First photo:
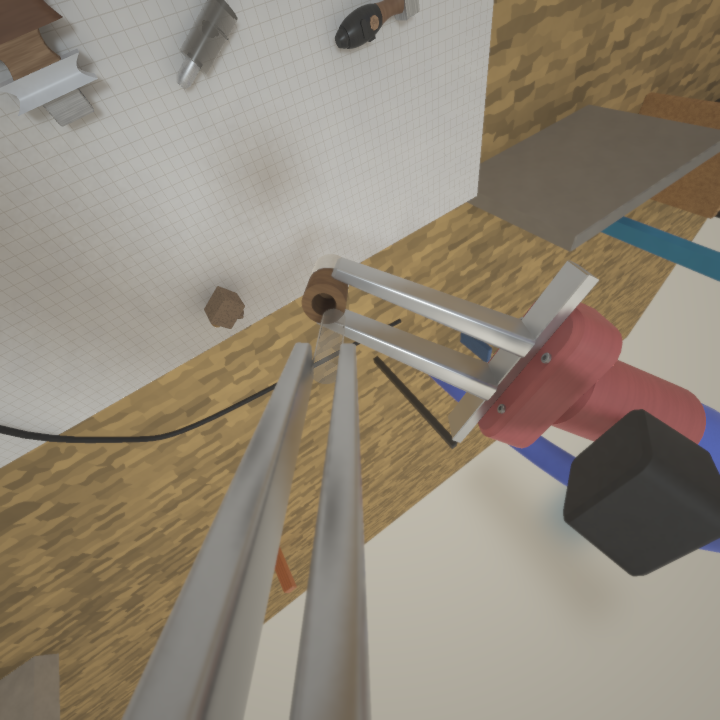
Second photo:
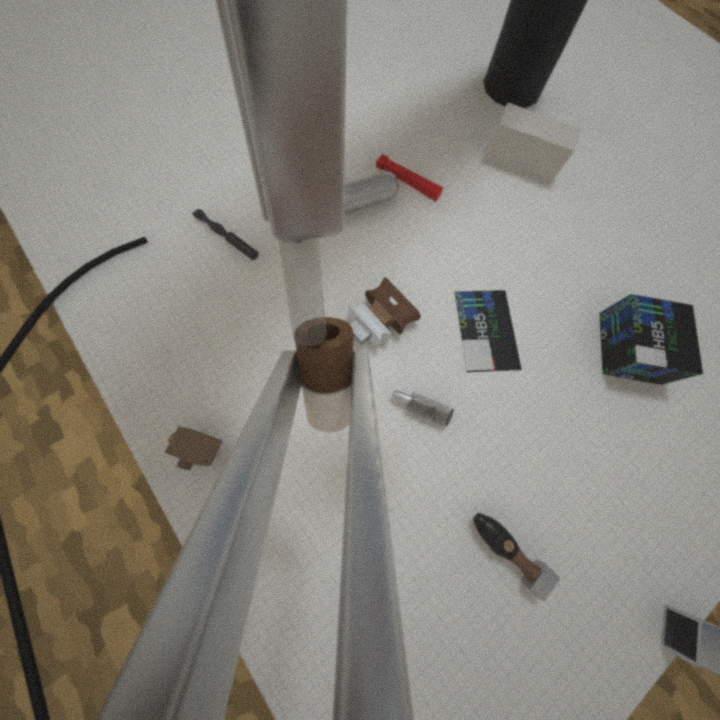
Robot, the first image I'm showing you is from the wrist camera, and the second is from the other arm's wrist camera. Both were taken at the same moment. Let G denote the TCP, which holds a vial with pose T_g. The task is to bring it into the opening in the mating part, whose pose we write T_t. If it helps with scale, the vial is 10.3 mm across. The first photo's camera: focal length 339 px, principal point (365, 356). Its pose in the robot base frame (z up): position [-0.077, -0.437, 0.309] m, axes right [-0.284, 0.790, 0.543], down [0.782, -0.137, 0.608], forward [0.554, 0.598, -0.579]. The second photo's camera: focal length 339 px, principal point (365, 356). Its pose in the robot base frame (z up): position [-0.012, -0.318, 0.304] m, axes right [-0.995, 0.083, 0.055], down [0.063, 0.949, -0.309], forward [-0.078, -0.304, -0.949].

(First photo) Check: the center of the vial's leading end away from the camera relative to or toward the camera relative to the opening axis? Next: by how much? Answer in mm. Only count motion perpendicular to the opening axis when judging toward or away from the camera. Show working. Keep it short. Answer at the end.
The first photo: tip at (334, 318), opening at (323, 304)
The second photo: tip at (309, 337), opening at (323, 331)
Let g be the gap along the axis, d the offset away from the first photo's camera, and s the offset to the right in the first photo
s ≈ 5.6 mm
In the first photo it looks 4.5 mm out along the axis: 0.46 g + 0.89 d - 0.04 s = 4.5
In the second photo it looks -1.4 mm out along the axis: 0.84 g - 0.54 s = -1.4
Solving: g = 1.9 mm, d = 4.3 mm
So: Away, 4.3 mm
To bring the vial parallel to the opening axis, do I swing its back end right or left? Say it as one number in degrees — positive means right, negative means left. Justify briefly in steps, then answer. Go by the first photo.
Tip at (334, 318)
30 mm back along its center line: (327, 357)
If it were straight, that would be at (327, 357)
The difference has a component of 0.6 px right
At about 2.74 px/mm, that's 0.6 / 2.74 = 0.2 mm
Its back end leans asin(0.2 / 30) = 0° that way
So: 0
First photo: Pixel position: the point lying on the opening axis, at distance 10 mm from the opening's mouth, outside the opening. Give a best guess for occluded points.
(321, 315)
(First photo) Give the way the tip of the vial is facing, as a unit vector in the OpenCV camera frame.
[0.00, -0.57, 0.82]
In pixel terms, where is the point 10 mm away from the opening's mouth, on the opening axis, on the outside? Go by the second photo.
(321, 304)
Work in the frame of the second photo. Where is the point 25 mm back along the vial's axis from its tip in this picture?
(300, 259)
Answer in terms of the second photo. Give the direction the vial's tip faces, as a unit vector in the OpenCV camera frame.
[0.00, 0.80, 0.61]
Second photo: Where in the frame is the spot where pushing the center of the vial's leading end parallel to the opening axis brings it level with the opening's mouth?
(310, 342)
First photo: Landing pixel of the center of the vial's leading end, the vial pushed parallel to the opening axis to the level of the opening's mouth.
(334, 316)
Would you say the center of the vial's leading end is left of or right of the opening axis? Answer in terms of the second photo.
Left
